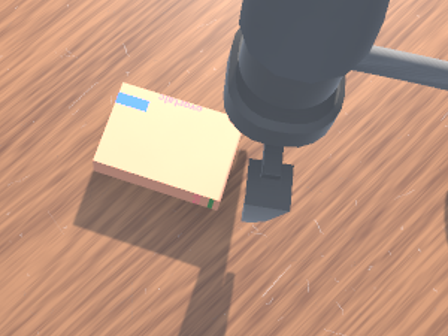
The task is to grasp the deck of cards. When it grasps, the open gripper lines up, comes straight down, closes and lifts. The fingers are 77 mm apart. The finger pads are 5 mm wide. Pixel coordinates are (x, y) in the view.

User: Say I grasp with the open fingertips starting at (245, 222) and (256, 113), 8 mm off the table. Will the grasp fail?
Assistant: Yes
